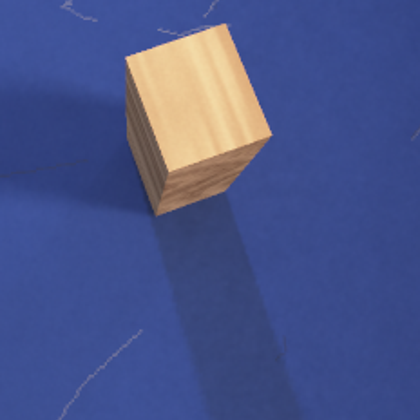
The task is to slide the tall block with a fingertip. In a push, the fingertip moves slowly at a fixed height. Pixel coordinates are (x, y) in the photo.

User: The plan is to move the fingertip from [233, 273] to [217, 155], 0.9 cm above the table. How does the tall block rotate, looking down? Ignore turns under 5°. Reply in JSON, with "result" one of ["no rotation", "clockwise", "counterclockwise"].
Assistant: {"result": "counterclockwise"}
